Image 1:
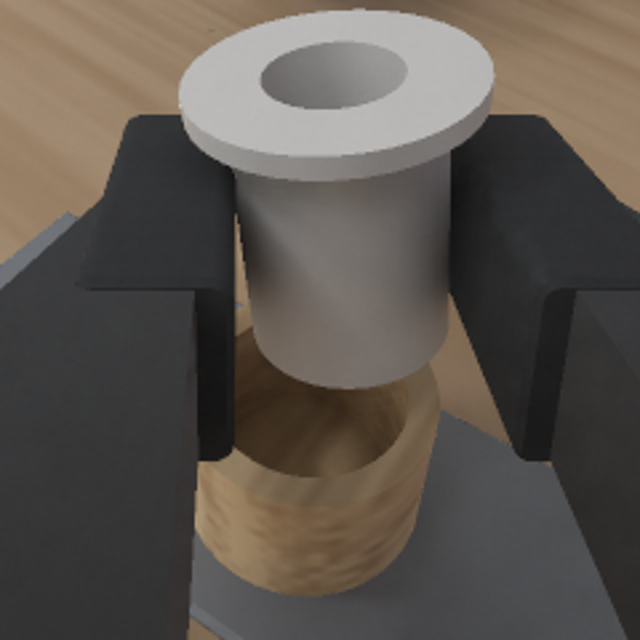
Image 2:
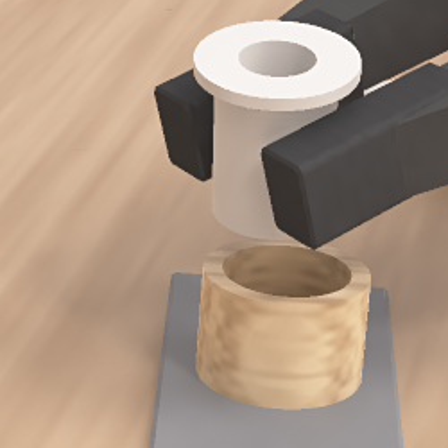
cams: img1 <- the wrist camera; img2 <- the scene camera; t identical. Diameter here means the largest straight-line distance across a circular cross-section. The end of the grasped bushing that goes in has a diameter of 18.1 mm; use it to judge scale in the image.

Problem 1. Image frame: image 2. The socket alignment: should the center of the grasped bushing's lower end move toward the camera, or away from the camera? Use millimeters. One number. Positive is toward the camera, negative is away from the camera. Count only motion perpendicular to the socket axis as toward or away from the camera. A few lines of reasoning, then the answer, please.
Image 2: lower end at x=271, y=207, socket at x=287, y=270
Image 1: lower end at x=349, y=317, socket at x=309, y=389
Let g be the gap along the axis, d the offset away from image 2's camera, and s the offset to the right in image 2
s ≈ -3.1 mm
In image 2 it looks 9.2 mm out along the axis: 0.92 g + 0.39 d = 9.2
In image 1 it looks 3.2 mm across the axis (right is positive): 0.87 d - 0.5 s = 3.2
Solving: g = 9.2 mm, d = 1.9 mm
Answer: +1.9
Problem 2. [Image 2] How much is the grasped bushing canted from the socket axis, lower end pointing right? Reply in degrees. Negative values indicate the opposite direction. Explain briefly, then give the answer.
Lower end at x=271, y=207
20 mm back along its center line: x=276, y=90
If it were straight, that would be at x=282, y=81
The difference has a component of 5.1 px left
At about 6.8 px/mm, that's 5.1 / 6.8 = 0.8 mm
Its top leans asin(0.8 / 20) = 2° that way, so its lower end points right
Answer: +2
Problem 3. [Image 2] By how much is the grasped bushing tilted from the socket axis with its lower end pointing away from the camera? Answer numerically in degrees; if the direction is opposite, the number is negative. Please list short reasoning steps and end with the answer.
If it were straight, the grasped bushing would be seen about 69° from end-on
It's seen about 59° from end-on
Its top leans 69 - 59 = 10° toward the camera, so its lower end points away from the camera
Answer: +10
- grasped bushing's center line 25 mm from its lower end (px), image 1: x=333, y=76
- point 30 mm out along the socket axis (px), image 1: x=327, y=150
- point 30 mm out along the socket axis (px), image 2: x=303, y=81
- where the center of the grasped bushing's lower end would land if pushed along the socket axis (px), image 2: x=267, y=263
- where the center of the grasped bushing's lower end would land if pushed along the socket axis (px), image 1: x=342, y=378
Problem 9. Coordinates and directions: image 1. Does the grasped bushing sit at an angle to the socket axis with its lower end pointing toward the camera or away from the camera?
toward
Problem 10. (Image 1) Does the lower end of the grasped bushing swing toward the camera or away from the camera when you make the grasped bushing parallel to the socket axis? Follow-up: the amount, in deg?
away, 7°
